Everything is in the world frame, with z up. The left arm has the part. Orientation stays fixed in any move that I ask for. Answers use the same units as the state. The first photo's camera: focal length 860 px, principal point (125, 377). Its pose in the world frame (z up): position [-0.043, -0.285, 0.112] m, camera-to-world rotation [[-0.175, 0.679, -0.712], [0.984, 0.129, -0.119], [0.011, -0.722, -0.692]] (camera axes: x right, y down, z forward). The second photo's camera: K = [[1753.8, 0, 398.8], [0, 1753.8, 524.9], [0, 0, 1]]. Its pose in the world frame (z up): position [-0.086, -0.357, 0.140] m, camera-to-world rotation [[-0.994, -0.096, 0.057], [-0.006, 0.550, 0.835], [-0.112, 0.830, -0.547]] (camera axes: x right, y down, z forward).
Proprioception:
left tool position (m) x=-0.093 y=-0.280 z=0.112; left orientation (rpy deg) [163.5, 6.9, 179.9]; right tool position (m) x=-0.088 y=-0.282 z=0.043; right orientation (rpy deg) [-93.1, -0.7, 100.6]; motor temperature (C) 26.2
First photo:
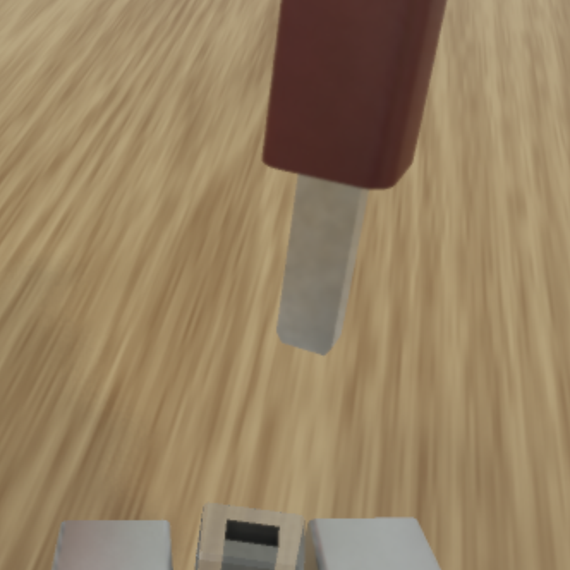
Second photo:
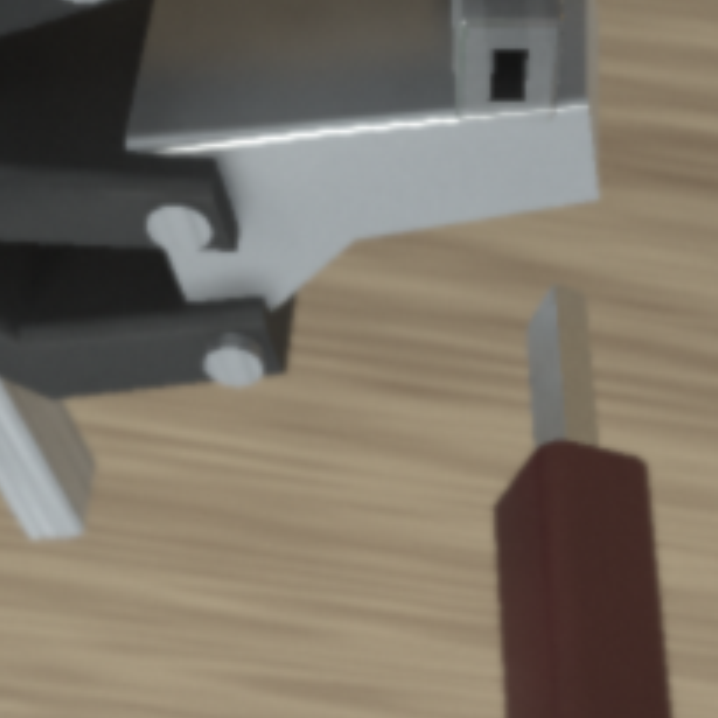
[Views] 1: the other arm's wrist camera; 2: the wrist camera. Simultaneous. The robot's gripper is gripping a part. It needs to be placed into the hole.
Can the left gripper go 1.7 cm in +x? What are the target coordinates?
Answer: x=-0.076 y=-0.280 z=0.112
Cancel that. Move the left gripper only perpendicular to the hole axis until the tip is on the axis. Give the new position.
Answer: x=-0.091 y=-0.282 z=0.112
